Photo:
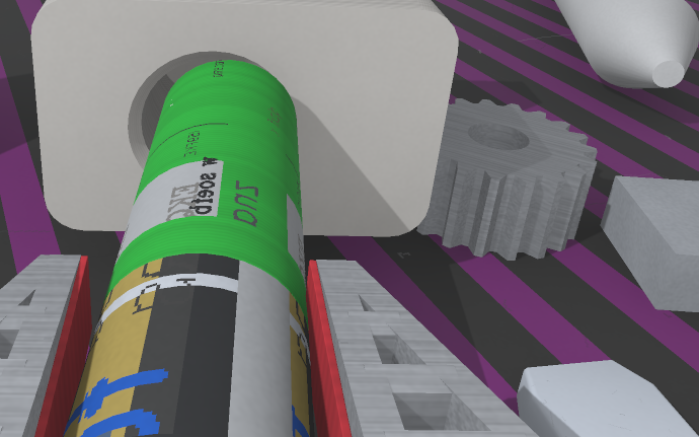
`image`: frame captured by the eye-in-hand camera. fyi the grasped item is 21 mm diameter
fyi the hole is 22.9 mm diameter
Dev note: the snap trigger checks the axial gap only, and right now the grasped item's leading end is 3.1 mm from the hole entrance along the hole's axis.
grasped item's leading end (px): x=229, y=122
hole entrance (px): x=211, y=130
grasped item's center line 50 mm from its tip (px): x=201, y=348
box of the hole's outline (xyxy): [140, 63, 282, 191]
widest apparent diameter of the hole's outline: 142 px
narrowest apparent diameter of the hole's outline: 127 px
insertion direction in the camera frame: [-0.03, -0.46, 0.89]
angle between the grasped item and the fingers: 4°
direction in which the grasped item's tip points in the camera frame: [0.05, -0.47, 0.88]
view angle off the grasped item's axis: 27°
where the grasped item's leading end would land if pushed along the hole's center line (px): x=228, y=113
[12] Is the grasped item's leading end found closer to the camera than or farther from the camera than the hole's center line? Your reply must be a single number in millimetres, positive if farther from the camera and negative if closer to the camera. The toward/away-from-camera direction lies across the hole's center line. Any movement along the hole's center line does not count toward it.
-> -2.9
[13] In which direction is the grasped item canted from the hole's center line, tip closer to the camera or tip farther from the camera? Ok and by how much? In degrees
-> closer, 1°
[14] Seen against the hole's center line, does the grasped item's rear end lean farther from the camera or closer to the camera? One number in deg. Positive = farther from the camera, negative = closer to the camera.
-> 1
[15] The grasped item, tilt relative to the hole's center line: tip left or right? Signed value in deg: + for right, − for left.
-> 4
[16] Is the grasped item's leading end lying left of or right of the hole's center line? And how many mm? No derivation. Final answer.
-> right, 2.8 mm
